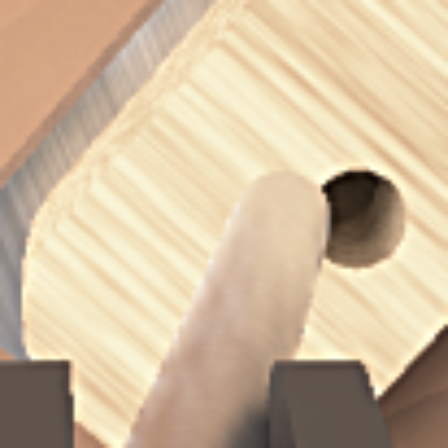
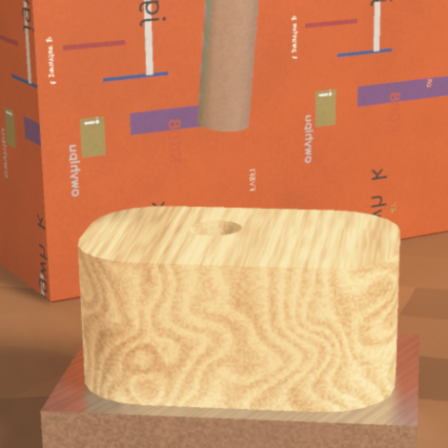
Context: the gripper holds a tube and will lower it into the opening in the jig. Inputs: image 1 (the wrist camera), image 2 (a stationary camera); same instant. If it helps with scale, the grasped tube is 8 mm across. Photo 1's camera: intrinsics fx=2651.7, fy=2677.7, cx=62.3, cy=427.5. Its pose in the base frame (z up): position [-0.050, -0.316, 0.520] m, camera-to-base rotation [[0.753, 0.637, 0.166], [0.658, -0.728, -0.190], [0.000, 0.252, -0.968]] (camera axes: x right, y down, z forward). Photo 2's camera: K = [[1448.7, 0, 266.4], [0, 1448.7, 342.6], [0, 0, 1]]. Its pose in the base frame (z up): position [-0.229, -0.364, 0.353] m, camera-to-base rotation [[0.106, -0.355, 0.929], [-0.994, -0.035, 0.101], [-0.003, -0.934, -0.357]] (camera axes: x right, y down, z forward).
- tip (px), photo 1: (282, 219)
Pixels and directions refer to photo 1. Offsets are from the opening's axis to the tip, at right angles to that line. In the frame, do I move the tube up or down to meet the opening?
down
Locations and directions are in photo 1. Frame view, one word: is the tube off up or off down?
up
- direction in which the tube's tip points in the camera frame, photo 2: [-0.08, 0.88, 0.46]
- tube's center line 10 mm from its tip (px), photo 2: (227, 59)
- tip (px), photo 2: (223, 122)
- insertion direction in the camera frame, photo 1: [0.00, -0.25, 0.97]
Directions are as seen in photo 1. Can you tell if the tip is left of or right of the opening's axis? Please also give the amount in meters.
0.0083 m left
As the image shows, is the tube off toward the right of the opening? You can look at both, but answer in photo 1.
No
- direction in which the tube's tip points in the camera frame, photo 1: [0.14, -0.25, 0.96]
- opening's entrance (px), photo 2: (214, 227)
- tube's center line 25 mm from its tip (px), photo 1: (260, 280)
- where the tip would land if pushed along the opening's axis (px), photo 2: (224, 243)
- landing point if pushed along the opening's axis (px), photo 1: (264, 180)
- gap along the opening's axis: 0.0194 m
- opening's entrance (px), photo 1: (357, 219)
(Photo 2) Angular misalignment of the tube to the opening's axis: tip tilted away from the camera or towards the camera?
away
